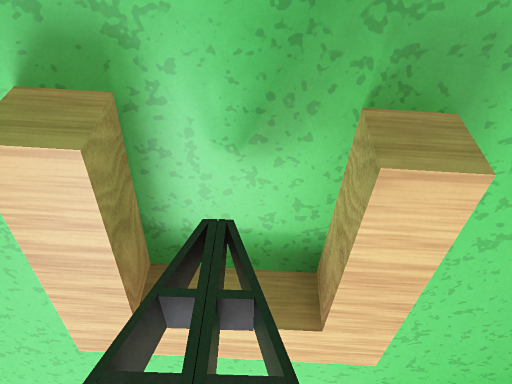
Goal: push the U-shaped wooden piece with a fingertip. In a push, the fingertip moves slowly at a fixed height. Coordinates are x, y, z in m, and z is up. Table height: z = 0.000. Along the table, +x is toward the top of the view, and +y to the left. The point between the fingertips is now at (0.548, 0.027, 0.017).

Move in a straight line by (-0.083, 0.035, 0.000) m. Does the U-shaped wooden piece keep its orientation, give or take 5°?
No

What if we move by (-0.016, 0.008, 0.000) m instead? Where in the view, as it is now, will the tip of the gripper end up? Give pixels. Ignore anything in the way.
(192, 266)

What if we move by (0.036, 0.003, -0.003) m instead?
(191, 93)

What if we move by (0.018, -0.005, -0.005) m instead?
(236, 164)

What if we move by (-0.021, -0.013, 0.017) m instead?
(267, 338)
